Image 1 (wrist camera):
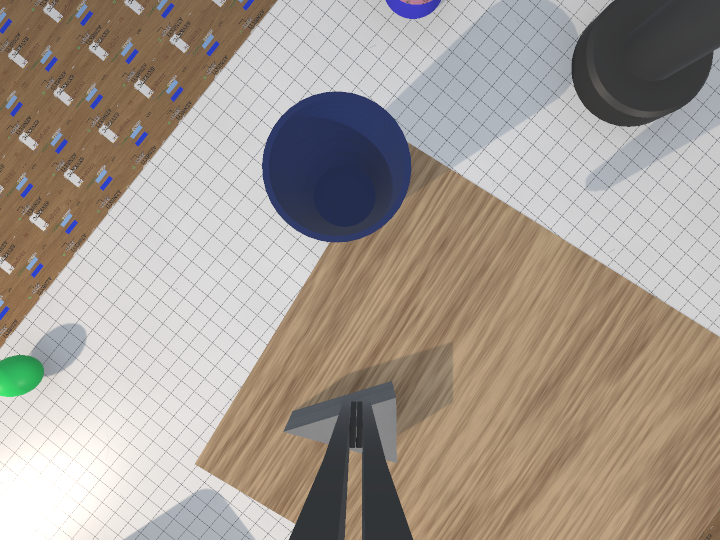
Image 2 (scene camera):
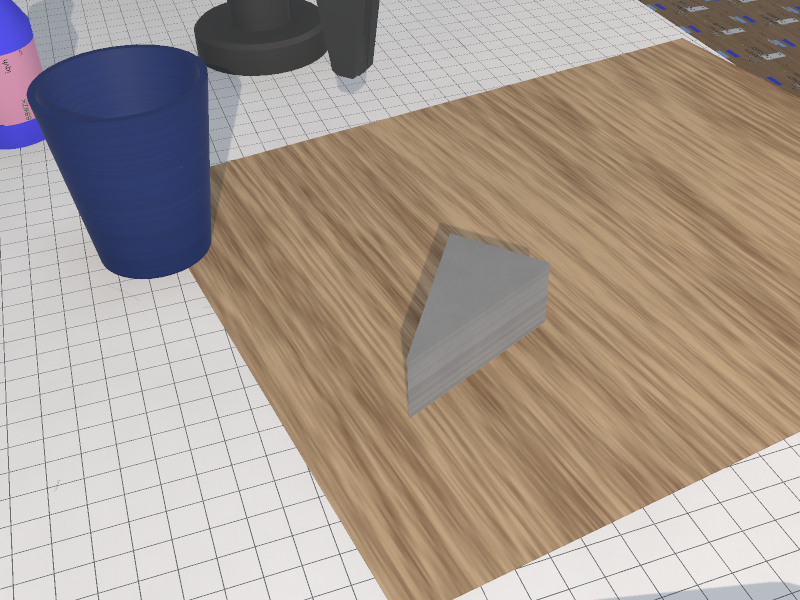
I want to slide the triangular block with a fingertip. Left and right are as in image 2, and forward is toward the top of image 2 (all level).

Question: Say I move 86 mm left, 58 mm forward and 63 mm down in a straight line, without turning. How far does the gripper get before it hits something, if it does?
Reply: About 85 mm
